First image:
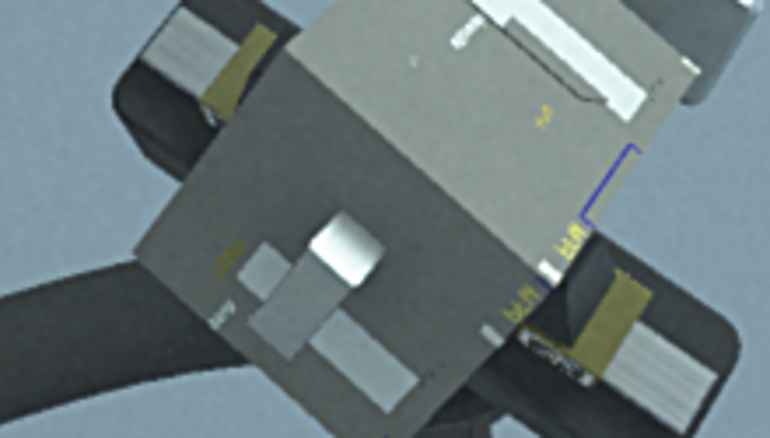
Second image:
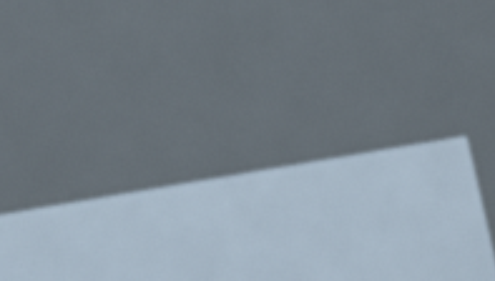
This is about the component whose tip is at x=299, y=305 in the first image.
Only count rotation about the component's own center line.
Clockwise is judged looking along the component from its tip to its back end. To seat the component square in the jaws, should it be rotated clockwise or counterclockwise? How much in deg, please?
Counterclockwise, 9 degrees
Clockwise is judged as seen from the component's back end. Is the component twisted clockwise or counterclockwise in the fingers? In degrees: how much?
Counterclockwise, 9 degrees
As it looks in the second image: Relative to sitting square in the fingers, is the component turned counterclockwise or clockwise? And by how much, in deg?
Counterclockwise, 9 degrees
